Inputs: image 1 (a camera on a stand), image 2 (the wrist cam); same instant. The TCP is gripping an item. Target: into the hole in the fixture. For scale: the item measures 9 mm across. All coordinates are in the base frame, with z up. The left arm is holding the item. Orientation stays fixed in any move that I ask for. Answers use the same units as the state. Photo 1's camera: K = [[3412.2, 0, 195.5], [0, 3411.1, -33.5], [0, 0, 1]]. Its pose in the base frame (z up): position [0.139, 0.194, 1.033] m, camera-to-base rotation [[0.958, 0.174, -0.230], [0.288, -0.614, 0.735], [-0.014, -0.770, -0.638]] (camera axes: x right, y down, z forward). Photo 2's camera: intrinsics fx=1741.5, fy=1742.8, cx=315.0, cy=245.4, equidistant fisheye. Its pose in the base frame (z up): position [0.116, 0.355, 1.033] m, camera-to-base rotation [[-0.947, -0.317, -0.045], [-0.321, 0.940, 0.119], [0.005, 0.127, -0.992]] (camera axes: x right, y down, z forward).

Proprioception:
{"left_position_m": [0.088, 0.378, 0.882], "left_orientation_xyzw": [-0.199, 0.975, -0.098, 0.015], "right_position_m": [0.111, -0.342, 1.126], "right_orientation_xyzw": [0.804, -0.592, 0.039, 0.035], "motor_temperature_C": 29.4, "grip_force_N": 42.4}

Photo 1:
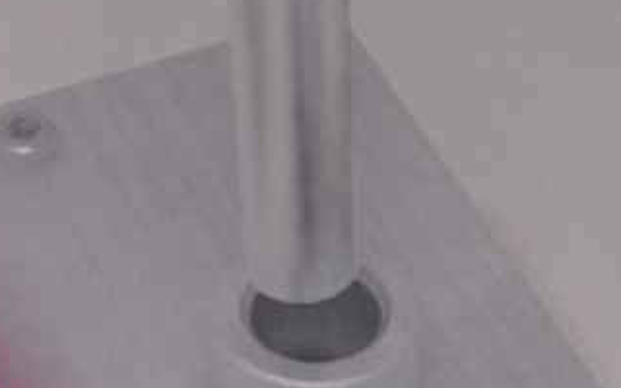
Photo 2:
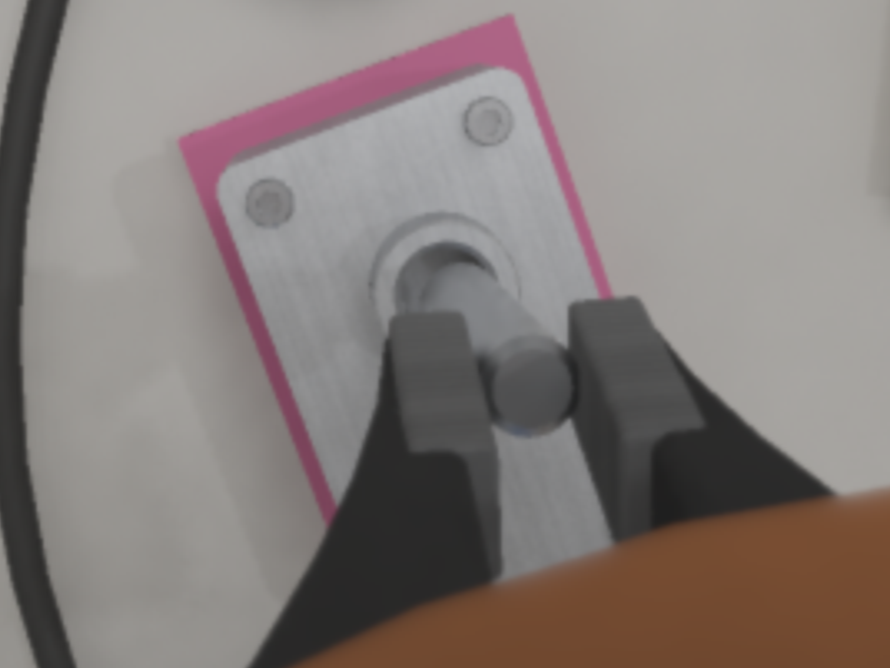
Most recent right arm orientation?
[0.804, -0.592, 0.039, 0.035]
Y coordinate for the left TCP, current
0.378
